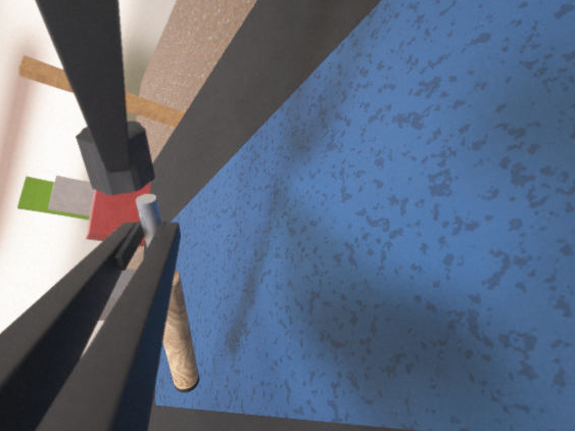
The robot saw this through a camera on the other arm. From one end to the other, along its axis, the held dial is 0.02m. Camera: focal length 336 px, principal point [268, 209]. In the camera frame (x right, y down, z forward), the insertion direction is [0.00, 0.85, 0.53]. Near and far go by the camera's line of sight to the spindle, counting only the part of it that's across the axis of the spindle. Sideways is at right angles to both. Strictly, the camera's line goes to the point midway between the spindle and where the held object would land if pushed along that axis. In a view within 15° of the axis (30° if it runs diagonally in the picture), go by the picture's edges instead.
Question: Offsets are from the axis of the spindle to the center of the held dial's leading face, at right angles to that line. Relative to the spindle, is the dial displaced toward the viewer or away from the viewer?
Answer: Toward the viewer
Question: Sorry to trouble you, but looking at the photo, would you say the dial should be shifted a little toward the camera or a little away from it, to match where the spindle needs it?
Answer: away
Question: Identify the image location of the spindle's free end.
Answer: [146, 198]
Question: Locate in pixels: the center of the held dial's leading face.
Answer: [124, 180]
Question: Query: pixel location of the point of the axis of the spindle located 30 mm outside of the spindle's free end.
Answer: [131, 131]
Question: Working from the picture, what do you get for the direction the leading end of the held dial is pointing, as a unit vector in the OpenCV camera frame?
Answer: [-0.01, 0.83, 0.55]
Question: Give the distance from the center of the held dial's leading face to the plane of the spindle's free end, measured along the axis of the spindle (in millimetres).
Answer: 13.3 mm
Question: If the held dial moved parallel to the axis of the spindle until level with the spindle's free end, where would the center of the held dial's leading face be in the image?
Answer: [131, 209]
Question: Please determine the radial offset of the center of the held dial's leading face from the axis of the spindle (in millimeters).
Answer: 9.2 mm
